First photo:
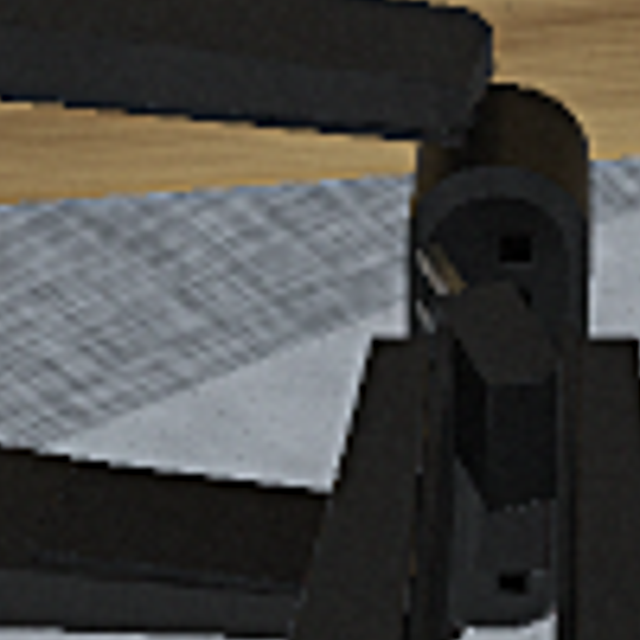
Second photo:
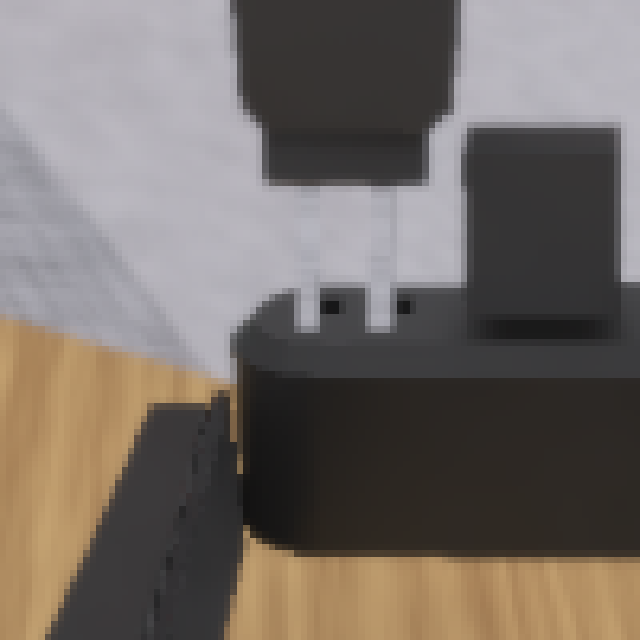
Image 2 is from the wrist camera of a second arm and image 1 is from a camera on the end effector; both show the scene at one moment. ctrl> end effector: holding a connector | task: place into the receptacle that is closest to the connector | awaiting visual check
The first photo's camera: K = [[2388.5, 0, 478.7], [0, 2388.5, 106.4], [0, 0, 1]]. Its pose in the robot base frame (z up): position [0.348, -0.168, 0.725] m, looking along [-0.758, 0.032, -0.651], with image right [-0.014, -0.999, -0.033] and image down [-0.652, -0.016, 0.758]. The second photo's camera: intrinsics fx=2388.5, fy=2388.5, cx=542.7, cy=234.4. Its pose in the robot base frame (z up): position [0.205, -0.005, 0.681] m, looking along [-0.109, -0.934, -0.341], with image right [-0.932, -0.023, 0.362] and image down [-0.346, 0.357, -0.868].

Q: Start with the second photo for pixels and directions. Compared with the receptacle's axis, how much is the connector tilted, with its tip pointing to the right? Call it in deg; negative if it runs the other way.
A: -3
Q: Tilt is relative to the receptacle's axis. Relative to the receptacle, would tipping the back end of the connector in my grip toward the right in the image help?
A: No
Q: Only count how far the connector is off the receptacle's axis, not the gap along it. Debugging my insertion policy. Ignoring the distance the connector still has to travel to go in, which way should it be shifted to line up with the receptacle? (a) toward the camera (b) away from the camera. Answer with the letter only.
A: b
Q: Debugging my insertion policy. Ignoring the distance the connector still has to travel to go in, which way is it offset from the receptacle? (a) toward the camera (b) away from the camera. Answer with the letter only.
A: a
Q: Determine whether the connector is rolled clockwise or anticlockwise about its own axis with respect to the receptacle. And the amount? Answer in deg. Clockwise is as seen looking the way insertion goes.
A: Anticlockwise, 2°
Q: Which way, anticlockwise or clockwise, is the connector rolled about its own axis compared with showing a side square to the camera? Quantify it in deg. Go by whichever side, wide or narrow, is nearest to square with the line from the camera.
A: Can't tell exactly from this view: probably between 10° clockwise and 22° anticlockwise. A closer look or another angle would help.
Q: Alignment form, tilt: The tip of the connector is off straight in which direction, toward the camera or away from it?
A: The tip is off straight by 21° toward the camera.
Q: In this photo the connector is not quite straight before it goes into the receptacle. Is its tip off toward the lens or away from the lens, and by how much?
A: Toward the lens, 21°
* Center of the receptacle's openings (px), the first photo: (517, 278)
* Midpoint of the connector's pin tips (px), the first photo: (428, 279)
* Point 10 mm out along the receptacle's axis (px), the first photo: (514, 347)
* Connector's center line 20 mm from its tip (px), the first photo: (515, 420)
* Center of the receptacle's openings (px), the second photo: (358, 304)
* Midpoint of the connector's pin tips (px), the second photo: (344, 330)
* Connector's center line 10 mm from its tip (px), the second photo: (345, 187)
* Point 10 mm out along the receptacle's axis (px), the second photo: (352, 175)
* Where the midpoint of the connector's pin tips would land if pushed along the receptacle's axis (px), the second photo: (344, 342)
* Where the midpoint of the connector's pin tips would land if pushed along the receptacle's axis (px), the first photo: (429, 273)
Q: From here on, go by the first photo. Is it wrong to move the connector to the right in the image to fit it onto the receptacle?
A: No
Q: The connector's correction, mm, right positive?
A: 7.0 mm
